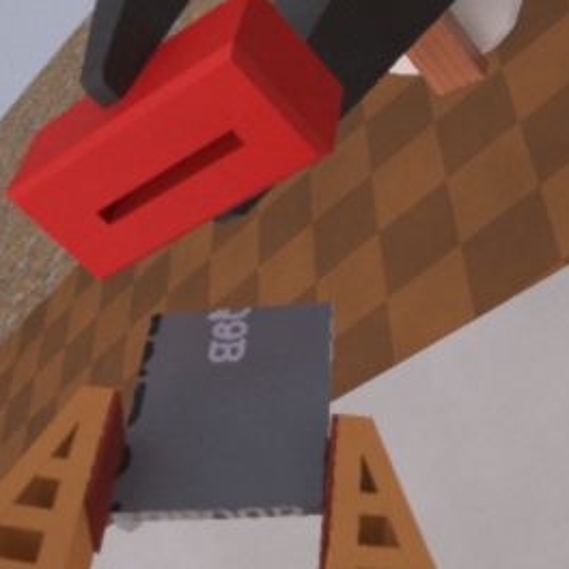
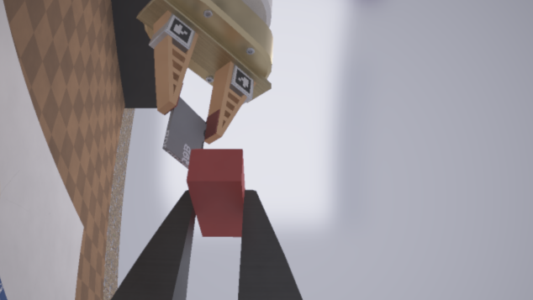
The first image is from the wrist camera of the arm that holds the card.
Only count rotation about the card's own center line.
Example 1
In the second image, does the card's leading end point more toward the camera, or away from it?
Toward

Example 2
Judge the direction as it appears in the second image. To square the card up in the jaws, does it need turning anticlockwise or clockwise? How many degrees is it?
Anticlockwise, 12°
